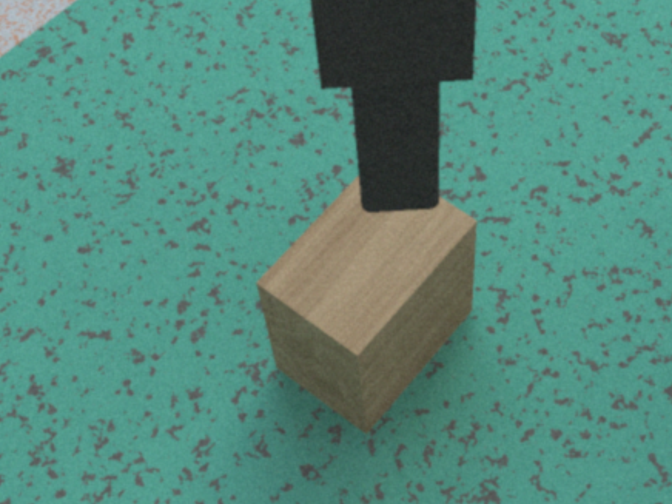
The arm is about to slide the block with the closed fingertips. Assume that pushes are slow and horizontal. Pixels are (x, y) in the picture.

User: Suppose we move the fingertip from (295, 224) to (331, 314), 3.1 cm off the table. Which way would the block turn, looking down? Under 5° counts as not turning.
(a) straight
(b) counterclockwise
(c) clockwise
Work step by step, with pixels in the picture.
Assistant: In the picture, it goes mostly down.
The center of mass is at (371, 297). Projected to the push's height, it's at (371, 291).
The push's line passes left of the center of mass.
Pushing down, left of the center of mass, turns it counterclockwise.
Answer: b
